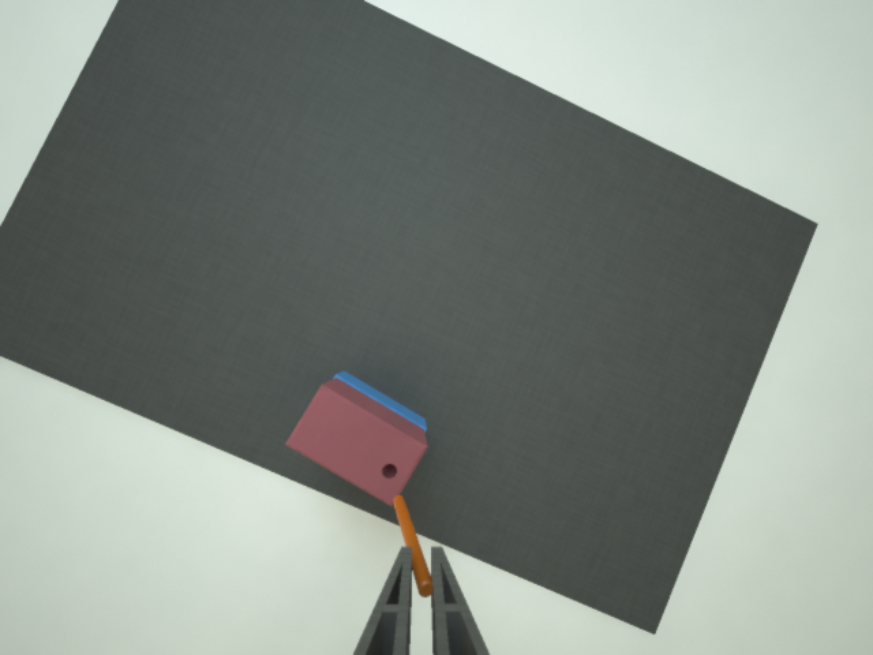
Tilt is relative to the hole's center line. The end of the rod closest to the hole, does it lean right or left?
It leans left.
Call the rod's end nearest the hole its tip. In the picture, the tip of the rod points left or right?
left
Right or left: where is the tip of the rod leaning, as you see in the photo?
left
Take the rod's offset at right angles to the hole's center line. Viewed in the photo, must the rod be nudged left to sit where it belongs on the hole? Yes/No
Yes
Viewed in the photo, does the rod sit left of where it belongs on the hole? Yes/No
No
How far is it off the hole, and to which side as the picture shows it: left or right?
4.3 mm to the right
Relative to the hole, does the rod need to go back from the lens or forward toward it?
Forward toward the lens, 7.4 mm.
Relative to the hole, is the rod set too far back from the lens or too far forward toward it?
Too far back from the lens, 7.4 mm.
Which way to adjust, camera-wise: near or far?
Near.
